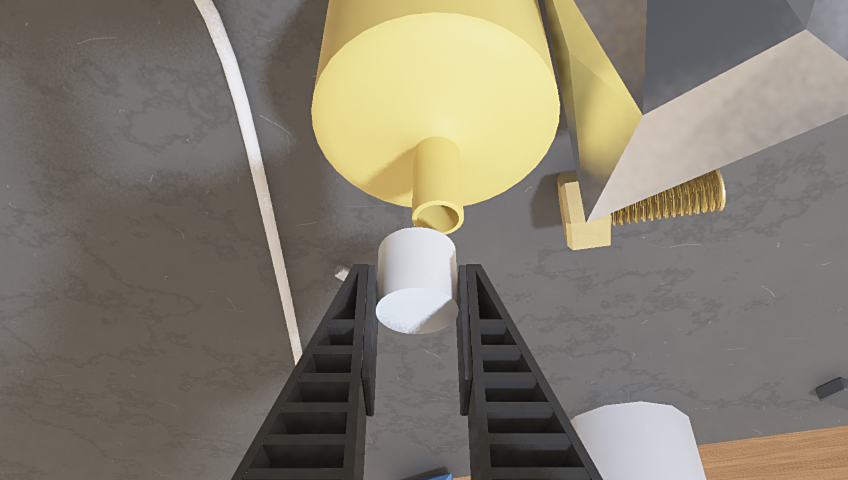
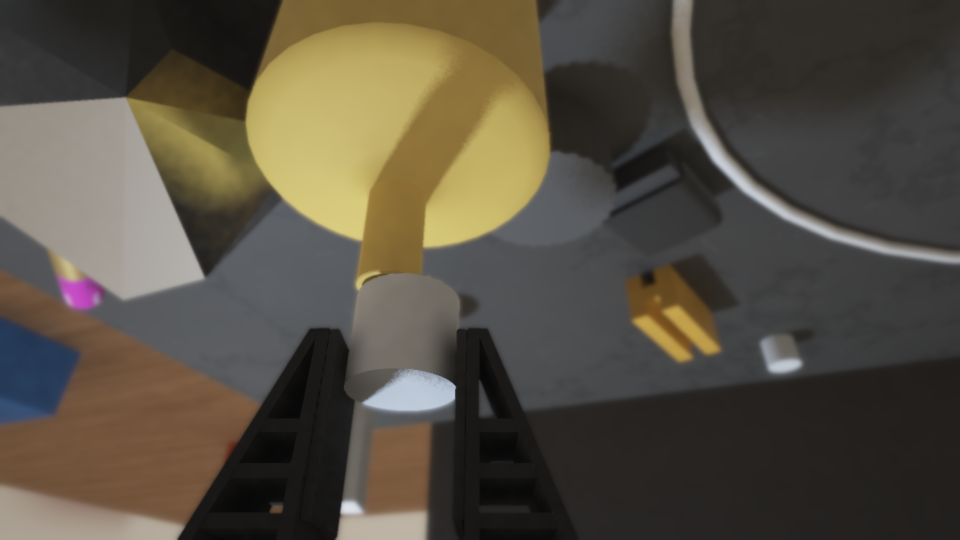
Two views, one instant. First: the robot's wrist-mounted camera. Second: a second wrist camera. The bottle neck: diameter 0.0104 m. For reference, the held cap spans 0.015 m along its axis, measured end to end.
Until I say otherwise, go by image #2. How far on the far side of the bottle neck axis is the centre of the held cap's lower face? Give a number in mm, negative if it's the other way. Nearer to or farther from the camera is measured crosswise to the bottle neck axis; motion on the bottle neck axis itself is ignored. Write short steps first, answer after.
Image #2: leading end at (408, 300), bottle neck at (388, 288)
Image #1: leading end at (417, 251), bottle neck at (437, 219)
Let g be the gap along the axis, d the offset away from image #2's camera, and s the offset to the right in image #2
s ≈ 3.4 mm
In image #2 it looks 1.5 mm out along the axis: 0.85 g + 0.52 d - 0.01 s = 1.5
In image #1 it looks 6.4 mm out along the axis: 0.74 g - 0.65 d - 0.14 s = 6.4
Solving: g = 4.9 mm, d = -5.0 mm
Final answer: -5.0
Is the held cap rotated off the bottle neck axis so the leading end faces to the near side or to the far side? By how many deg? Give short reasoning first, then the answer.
If it were straight, the held cap would be seen about 60° from end-on
It's seen about 60° from end-on
Its tail end leans 60 - 60 = 0°
Final answer: 0 degrees
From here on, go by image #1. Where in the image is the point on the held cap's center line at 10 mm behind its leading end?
(417, 292)
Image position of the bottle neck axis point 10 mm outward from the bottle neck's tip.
(438, 258)
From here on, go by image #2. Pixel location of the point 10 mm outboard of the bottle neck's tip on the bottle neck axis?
(382, 344)
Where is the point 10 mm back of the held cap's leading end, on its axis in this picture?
(403, 361)
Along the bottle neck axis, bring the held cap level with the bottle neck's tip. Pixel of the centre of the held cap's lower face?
(411, 273)
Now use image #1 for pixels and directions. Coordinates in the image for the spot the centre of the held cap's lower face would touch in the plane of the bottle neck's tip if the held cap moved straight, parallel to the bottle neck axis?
(417, 233)
